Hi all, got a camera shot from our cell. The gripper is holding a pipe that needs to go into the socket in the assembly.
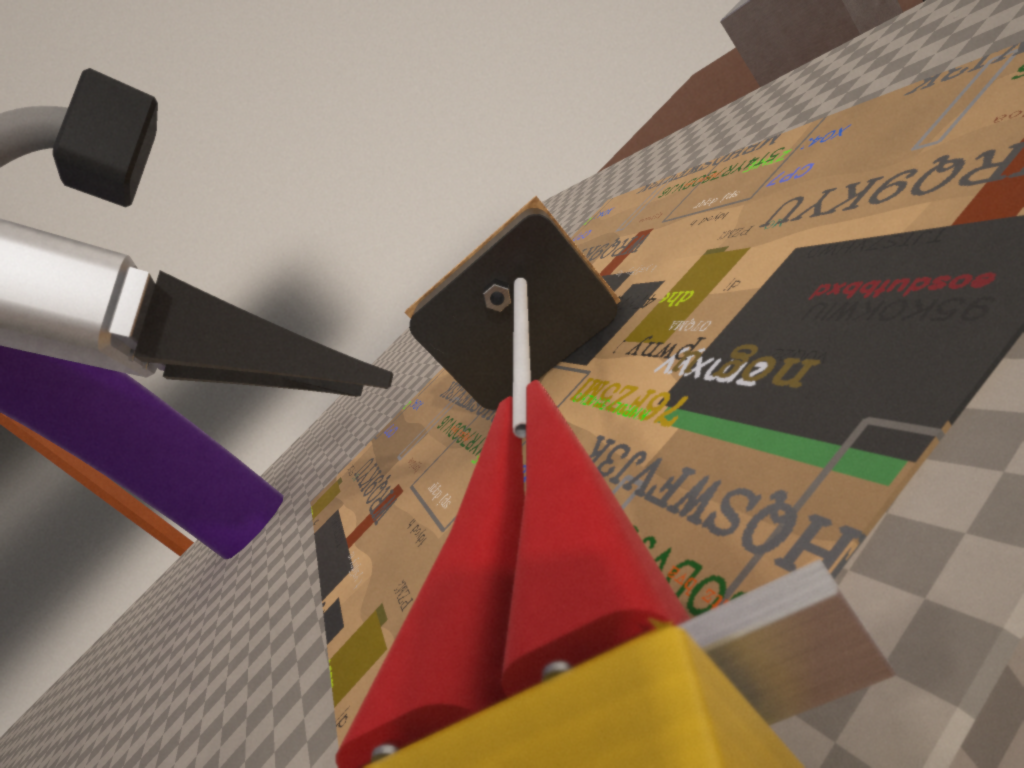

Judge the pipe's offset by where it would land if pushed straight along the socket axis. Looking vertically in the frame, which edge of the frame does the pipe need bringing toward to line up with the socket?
The bottom edge
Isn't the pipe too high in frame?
Yes
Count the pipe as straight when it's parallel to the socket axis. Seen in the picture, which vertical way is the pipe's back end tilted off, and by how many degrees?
Down, 6°
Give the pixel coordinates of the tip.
[520, 283]
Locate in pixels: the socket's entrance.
[497, 298]
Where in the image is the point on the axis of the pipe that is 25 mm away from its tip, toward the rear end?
[520, 302]
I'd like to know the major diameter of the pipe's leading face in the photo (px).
12 px
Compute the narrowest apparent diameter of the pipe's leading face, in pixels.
12 px
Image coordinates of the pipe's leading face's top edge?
[520, 277]
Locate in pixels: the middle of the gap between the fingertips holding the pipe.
[523, 396]
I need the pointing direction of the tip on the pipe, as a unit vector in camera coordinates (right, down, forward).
[0.01, -0.50, 0.86]
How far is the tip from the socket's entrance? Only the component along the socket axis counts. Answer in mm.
3 mm
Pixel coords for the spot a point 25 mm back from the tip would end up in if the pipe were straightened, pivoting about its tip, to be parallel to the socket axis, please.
[521, 297]
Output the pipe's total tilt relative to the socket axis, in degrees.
6°
